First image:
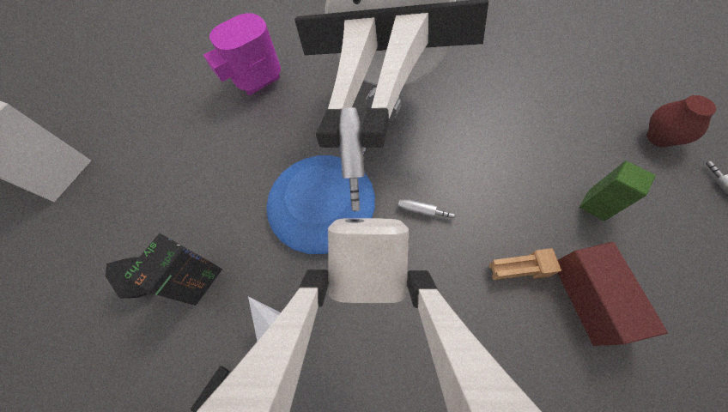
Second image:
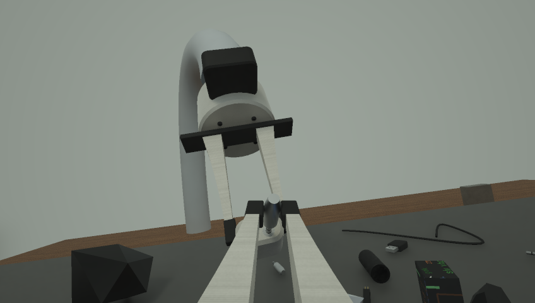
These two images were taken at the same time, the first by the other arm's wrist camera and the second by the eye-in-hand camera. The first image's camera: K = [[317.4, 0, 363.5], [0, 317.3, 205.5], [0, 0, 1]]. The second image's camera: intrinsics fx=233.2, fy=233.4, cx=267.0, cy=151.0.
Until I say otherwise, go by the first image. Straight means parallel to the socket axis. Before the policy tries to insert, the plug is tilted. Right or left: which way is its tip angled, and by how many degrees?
Right, 4 degrees
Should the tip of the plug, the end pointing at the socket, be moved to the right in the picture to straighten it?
No
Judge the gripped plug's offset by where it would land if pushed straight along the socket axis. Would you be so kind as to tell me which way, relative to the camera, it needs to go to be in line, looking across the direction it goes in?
Toward the camera
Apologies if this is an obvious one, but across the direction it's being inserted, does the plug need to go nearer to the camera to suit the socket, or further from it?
nearer
